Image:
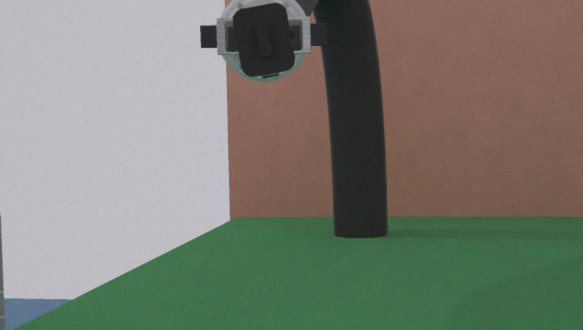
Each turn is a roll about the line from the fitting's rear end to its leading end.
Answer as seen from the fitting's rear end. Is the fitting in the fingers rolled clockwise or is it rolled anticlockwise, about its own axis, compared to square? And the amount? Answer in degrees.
9 deg clockwise
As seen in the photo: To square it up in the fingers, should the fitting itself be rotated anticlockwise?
no
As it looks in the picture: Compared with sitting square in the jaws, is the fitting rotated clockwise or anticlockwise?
anticlockwise
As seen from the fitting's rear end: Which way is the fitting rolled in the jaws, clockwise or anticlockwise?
clockwise
